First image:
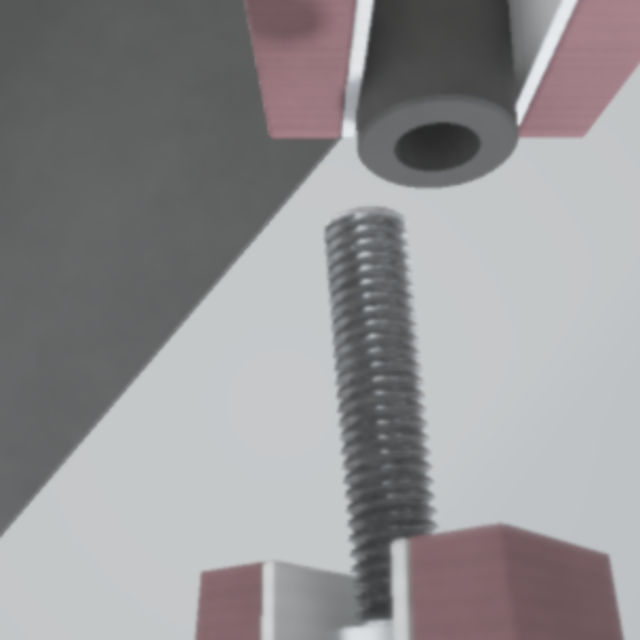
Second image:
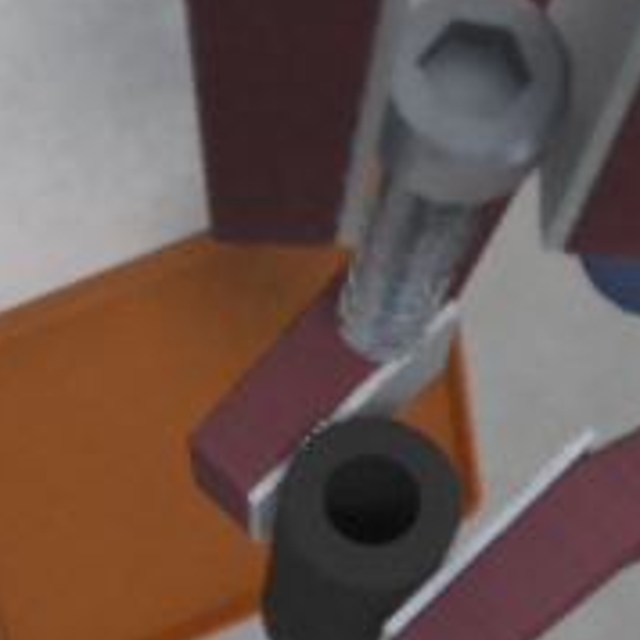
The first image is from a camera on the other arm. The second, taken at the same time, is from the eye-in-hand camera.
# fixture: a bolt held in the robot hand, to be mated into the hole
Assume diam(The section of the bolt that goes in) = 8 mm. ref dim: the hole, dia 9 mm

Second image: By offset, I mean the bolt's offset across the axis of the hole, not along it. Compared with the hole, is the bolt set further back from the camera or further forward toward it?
Further back

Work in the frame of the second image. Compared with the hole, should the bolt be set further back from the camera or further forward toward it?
Further forward

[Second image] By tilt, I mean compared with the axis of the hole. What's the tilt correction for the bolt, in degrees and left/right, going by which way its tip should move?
2° right

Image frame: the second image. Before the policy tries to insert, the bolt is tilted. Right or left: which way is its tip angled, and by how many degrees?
Left, 2 degrees

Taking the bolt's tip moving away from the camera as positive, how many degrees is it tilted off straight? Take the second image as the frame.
5°

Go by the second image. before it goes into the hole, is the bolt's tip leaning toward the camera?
no

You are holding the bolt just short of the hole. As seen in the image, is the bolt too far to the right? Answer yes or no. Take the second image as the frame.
No

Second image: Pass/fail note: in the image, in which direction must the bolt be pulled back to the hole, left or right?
Right
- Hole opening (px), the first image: [437, 147]
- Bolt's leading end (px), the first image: [364, 224]
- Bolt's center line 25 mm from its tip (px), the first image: [388, 489]
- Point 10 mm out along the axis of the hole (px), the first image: [440, 232]
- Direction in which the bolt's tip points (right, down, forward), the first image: [-0.06, -0.96, 0.27]
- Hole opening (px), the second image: [372, 499]
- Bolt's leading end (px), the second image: [383, 320]
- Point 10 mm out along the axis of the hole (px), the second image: [385, 459]
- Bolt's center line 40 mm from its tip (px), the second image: [469, 85]
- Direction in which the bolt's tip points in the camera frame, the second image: [-0.02, 0.13, 0.99]
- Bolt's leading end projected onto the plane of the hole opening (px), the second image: [365, 385]
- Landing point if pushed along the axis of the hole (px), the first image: [362, 102]

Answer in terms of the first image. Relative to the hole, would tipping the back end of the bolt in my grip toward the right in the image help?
No

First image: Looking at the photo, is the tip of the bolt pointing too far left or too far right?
It's pointing too far left.
